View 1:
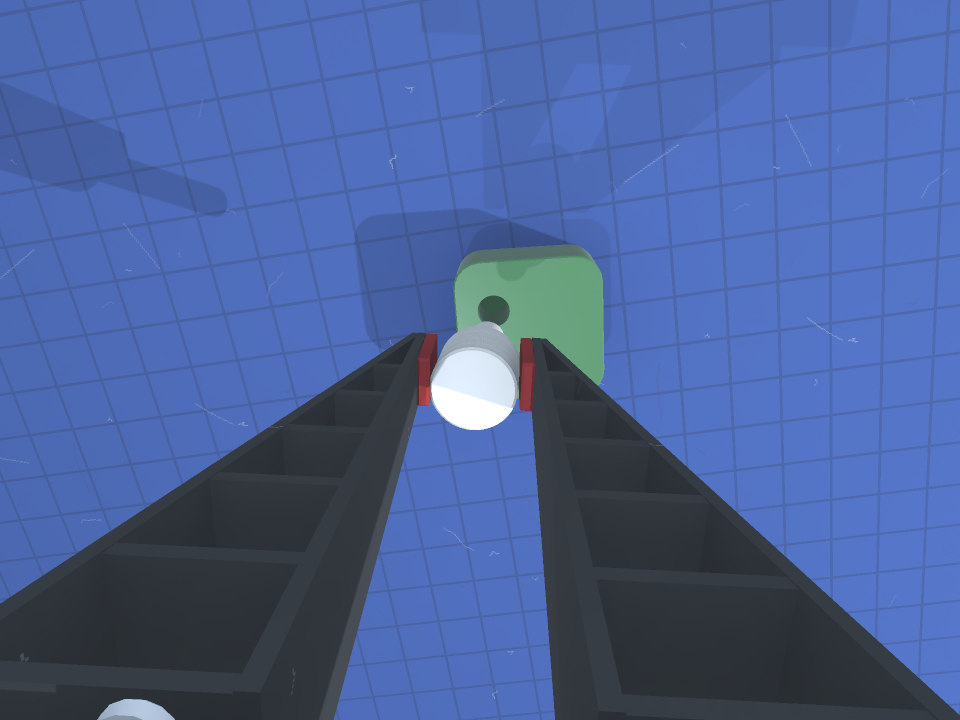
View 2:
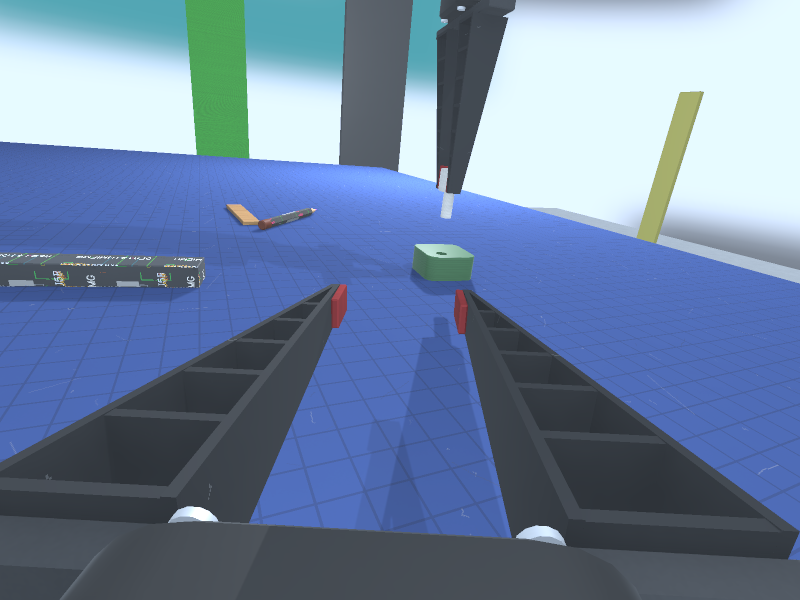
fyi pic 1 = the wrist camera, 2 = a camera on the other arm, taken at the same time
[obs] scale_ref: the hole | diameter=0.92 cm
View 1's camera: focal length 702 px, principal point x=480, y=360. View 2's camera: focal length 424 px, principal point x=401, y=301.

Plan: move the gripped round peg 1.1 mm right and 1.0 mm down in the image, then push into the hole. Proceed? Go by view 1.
Not yet. Swing the gripped round peg's back end 3° right, pivoting on its tip. Then make that move, and guide it straight in.

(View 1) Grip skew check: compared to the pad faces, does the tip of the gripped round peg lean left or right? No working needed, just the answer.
Right

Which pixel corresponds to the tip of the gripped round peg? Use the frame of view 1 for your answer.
x=487, y=337

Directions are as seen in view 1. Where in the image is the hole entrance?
x=493, y=311

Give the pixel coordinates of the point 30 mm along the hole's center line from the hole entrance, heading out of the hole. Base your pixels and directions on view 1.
x=491, y=342

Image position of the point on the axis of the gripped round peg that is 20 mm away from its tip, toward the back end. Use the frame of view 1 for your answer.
x=480, y=363

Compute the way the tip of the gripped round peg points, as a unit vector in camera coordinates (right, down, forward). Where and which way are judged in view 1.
[0.09, -0.32, 0.94]

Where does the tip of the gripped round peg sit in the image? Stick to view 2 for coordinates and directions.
x=445, y=217

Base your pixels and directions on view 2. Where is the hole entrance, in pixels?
x=441, y=253

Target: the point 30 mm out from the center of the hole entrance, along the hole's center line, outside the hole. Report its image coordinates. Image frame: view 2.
x=446, y=216

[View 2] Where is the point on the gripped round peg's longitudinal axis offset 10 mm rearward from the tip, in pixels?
x=447, y=204

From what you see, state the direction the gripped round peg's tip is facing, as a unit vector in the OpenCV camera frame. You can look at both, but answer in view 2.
[-0.11, 0.91, 0.41]

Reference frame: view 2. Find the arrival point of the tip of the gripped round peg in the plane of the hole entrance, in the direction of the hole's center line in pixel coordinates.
x=440, y=253

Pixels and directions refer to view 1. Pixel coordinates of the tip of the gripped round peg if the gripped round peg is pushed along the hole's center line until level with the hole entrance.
x=489, y=307
